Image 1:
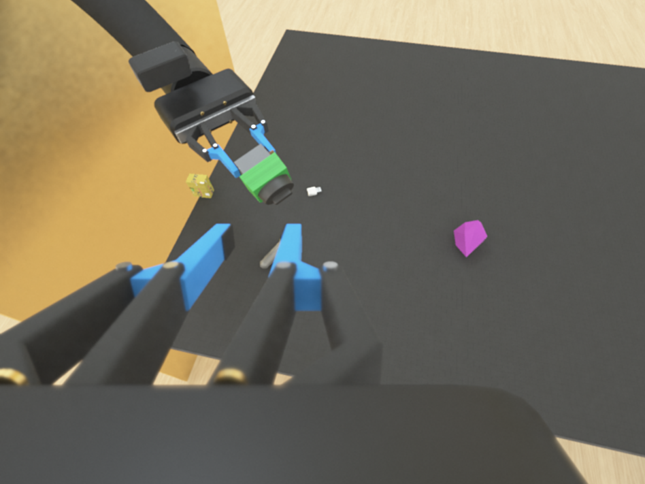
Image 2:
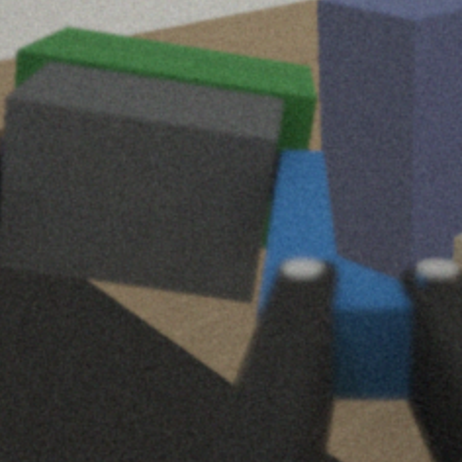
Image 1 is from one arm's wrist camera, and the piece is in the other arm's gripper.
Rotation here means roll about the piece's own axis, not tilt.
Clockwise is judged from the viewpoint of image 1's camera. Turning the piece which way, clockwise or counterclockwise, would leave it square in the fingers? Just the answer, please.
clockwise
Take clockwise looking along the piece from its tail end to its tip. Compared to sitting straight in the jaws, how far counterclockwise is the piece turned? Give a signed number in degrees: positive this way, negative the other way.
-9.5
